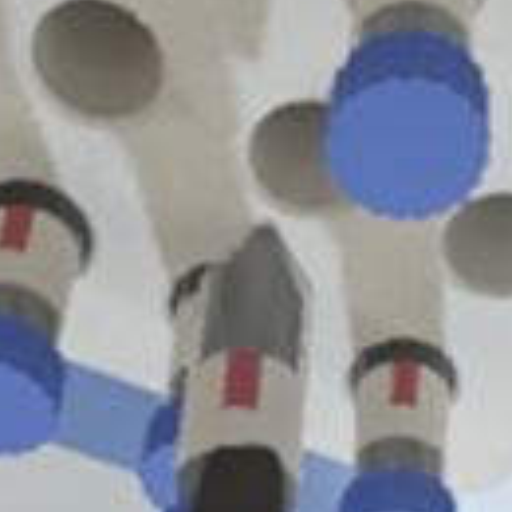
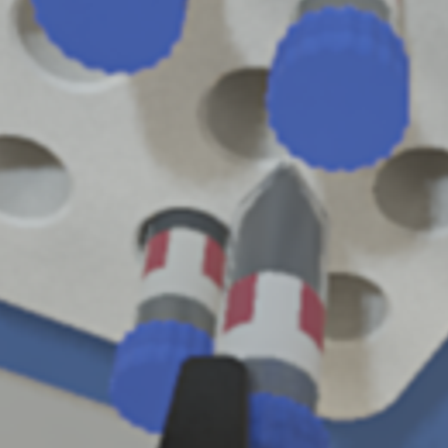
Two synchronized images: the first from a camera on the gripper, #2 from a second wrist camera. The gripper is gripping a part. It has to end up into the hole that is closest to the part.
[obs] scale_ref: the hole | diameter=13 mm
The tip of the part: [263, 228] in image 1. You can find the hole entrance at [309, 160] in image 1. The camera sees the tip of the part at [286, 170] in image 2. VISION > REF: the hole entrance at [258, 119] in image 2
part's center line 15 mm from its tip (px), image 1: [252, 334]
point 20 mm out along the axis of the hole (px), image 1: [297, 293]
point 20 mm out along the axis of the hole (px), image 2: [245, 234]
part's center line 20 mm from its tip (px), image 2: [274, 293]
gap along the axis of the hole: 9.8 mm
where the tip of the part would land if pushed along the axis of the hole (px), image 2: [291, 115]
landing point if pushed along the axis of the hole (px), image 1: [271, 165]

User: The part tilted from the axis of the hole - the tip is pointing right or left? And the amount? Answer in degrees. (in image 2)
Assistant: 0°

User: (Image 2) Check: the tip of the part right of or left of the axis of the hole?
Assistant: right

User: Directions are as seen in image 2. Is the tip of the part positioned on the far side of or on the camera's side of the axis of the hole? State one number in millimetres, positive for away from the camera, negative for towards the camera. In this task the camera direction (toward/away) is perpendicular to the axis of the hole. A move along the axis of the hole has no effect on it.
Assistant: -1.1
